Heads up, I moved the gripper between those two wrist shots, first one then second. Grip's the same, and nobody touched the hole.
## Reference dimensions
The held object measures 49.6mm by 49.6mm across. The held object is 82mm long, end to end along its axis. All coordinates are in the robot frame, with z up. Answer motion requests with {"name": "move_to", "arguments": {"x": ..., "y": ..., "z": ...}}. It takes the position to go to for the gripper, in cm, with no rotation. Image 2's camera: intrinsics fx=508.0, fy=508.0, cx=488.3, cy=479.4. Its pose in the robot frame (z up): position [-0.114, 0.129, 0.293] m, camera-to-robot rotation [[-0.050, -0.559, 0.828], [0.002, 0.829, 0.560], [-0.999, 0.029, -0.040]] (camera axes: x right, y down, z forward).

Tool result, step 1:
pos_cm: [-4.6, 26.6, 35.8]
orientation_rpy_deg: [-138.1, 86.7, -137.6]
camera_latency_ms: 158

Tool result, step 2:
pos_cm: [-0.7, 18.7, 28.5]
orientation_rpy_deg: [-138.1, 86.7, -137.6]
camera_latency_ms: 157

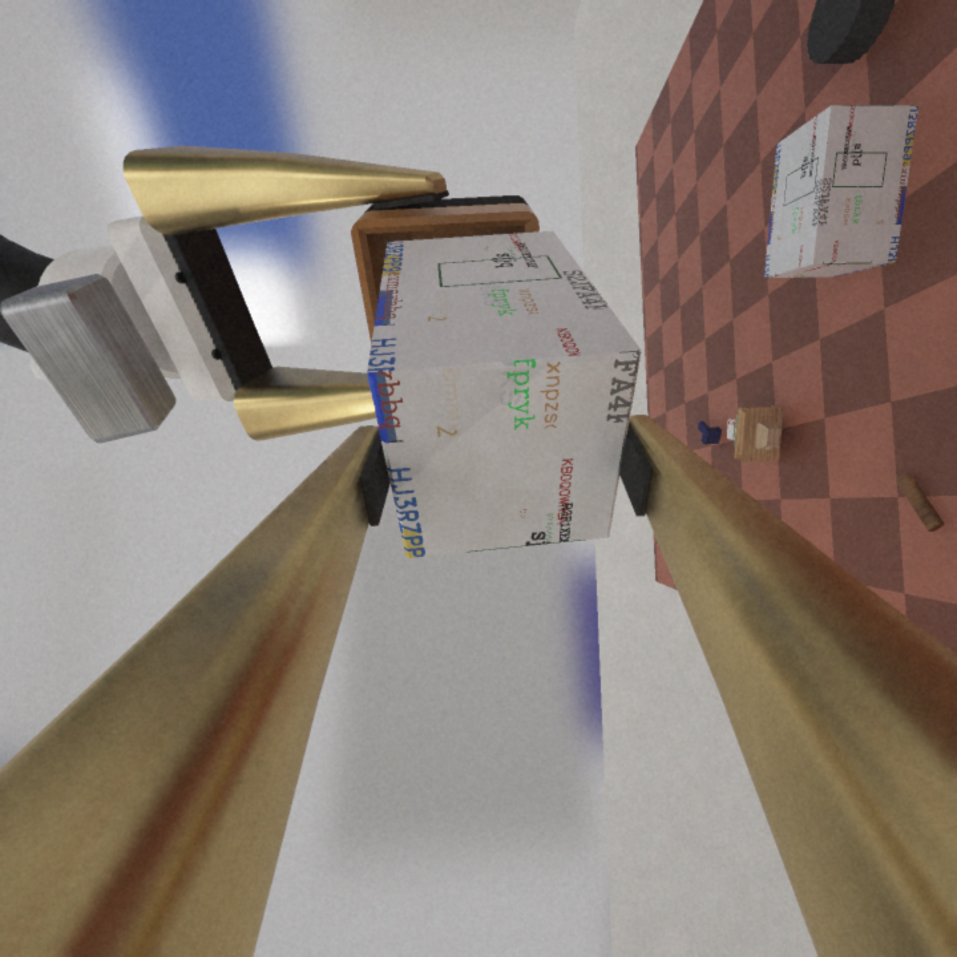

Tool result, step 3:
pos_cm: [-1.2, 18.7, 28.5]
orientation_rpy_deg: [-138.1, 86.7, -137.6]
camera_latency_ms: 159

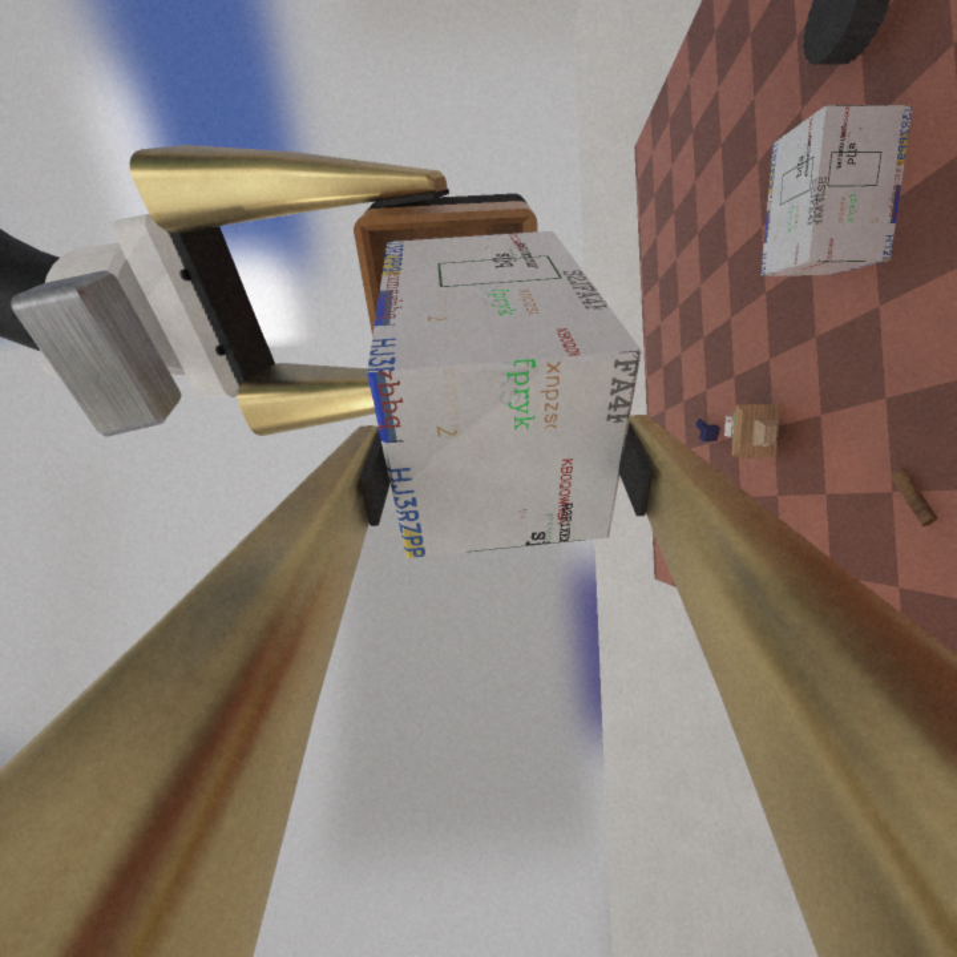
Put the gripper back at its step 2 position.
{"name": "move_to", "arguments": {"x": -0.7, "y": 18.7, "z": 28.5}}

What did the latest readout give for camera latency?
159 ms
